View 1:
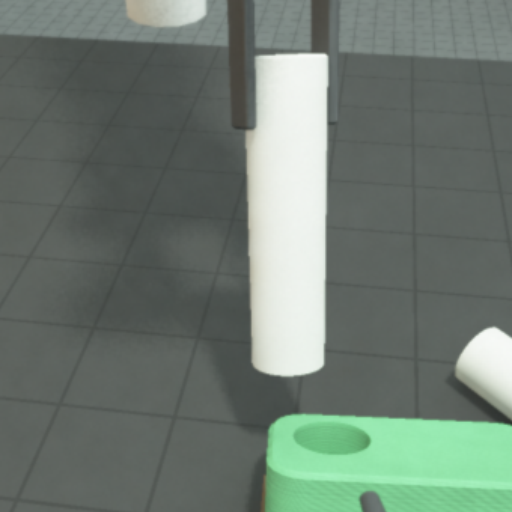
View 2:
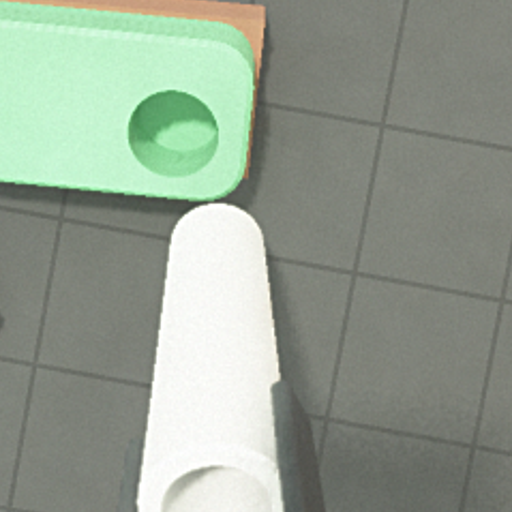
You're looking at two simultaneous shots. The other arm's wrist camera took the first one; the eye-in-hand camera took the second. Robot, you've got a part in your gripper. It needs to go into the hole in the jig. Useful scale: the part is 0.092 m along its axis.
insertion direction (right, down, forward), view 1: [-0.02, 0.93, 0.36]
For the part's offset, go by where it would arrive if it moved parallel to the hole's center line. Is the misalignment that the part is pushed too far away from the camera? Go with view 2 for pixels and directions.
Yes
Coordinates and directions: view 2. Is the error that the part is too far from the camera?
Yes
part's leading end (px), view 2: [217, 247]
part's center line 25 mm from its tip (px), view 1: [287, 287]
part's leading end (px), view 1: [288, 362]
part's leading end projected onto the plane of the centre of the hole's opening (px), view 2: [220, 221]
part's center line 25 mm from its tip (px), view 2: [217, 294]
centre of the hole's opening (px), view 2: [173, 135]
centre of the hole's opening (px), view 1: [331, 437]
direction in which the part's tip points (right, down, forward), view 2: [0.00, -0.41, 0.91]
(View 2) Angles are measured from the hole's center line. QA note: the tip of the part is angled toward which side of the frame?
Left
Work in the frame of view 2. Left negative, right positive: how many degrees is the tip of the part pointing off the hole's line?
-3°
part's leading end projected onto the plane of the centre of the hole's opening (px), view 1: [286, 406]
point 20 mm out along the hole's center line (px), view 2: [164, 162]
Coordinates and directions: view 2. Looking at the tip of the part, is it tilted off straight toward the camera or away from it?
Away
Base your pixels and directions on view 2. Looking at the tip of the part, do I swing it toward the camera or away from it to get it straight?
Toward
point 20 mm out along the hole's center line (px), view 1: [336, 376]
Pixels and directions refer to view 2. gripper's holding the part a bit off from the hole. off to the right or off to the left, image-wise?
to the right
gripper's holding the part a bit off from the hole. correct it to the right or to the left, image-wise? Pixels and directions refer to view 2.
to the left
